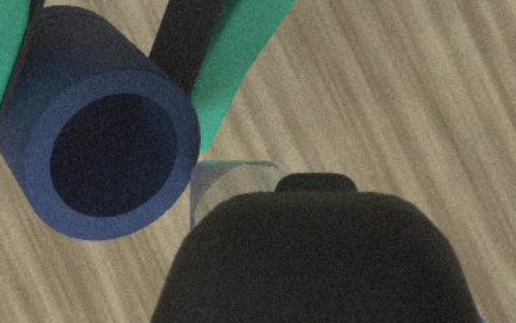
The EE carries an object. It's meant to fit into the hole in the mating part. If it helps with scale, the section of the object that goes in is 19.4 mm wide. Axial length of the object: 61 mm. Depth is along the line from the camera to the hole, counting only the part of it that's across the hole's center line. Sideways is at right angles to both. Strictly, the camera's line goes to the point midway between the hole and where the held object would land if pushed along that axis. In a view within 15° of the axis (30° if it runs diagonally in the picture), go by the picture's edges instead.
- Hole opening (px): (115, 155)
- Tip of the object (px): (204, 173)
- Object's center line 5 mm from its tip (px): (216, 186)
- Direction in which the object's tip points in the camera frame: [-0.47, -0.24, 0.85]
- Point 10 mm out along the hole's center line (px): (137, 183)
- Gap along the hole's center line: 0.4 mm
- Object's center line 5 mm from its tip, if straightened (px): (216, 186)
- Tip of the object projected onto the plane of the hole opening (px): (203, 172)
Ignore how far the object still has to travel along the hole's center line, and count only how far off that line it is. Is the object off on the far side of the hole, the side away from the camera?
Yes
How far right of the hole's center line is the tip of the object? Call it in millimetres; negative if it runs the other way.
8.5
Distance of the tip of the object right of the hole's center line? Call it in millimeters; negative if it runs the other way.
8.5
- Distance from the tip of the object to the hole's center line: 15.8 mm
